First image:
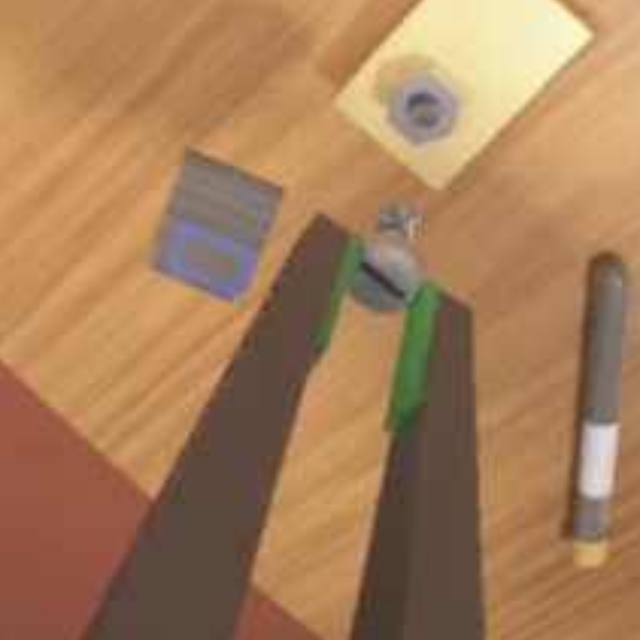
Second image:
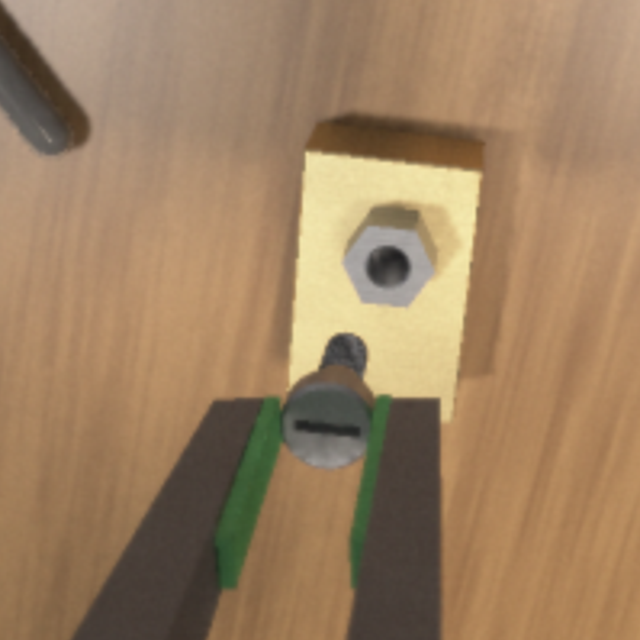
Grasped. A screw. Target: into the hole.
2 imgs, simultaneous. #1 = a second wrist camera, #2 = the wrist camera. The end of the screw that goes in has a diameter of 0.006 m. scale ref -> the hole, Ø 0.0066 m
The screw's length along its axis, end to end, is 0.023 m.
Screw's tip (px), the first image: (398, 218)
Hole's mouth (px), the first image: (422, 110)
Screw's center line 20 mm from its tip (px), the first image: (385, 272)
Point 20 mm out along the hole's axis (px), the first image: (413, 145)
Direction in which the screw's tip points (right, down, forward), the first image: [0.00, -0.35, 0.94]
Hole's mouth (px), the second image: (388, 267)
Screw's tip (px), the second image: (346, 351)
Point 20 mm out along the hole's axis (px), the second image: (378, 313)
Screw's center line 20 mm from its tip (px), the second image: (329, 418)
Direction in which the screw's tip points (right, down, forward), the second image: [0.00, -0.35, 0.94]
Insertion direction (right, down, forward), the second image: [0.00, -0.35, 0.94]
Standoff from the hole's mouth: 43 mm
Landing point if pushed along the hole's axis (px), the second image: (373, 245)
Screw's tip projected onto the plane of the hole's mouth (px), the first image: (421, 131)

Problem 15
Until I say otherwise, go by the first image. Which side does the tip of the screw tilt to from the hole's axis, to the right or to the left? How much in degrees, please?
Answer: 0 degrees

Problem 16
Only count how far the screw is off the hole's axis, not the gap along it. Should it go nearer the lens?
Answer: Yes

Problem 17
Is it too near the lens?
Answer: No

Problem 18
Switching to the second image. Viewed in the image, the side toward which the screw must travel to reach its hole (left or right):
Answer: Right

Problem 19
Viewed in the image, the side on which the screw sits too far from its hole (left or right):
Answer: Left
